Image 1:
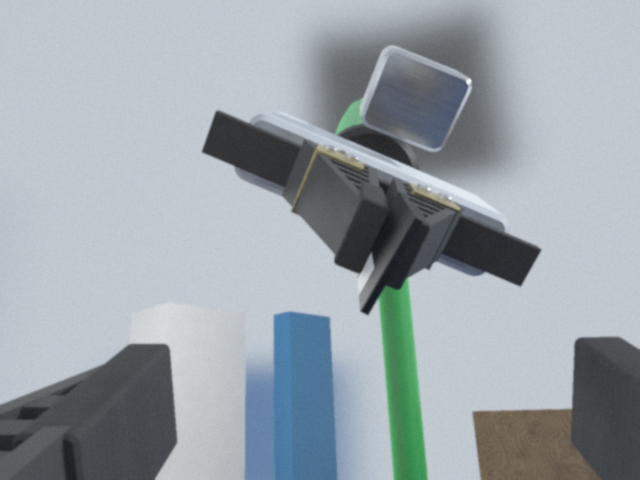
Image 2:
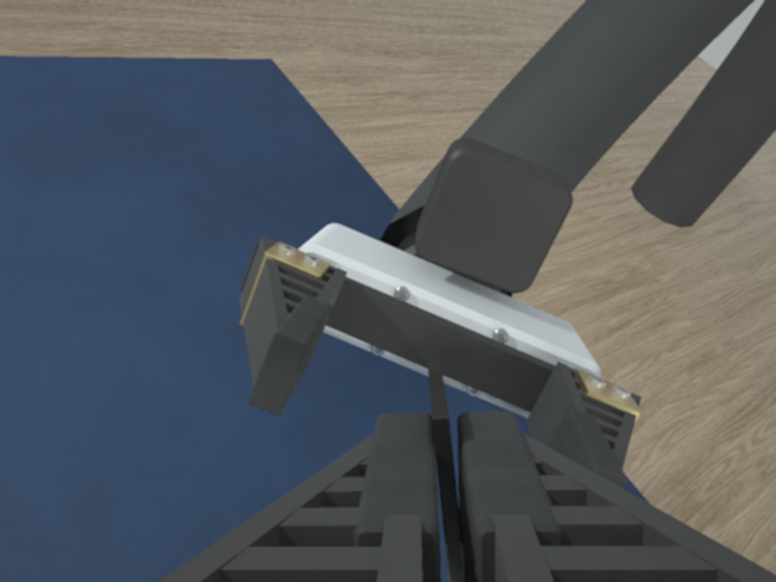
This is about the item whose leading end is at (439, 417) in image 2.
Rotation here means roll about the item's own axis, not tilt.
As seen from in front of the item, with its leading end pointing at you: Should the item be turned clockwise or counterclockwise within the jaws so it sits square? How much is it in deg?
Counterclockwise, 4°

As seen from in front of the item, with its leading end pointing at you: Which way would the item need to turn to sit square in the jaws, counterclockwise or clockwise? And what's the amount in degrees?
Counterclockwise, 4°

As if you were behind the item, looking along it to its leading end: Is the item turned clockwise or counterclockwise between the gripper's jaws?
Counterclockwise

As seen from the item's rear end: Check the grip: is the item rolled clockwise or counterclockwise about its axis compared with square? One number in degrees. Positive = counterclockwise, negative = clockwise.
4
